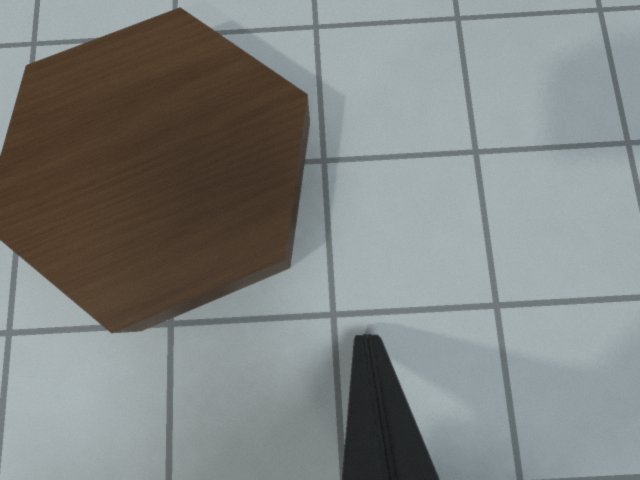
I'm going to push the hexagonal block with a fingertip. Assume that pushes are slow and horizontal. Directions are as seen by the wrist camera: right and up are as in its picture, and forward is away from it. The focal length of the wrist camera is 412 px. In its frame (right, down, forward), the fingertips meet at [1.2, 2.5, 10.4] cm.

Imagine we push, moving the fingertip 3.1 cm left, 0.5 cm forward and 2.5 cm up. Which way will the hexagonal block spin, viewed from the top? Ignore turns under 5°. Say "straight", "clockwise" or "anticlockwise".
straight

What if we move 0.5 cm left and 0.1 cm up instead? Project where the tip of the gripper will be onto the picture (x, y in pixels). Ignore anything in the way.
[346, 334]
